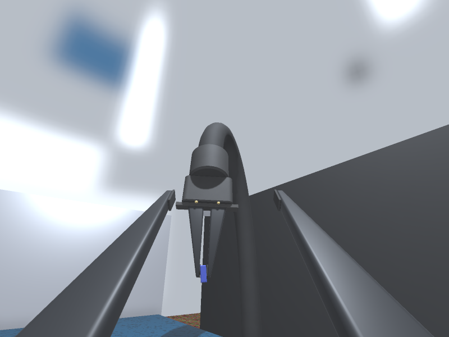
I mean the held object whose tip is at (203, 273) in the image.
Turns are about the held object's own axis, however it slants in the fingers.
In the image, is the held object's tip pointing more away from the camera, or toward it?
toward
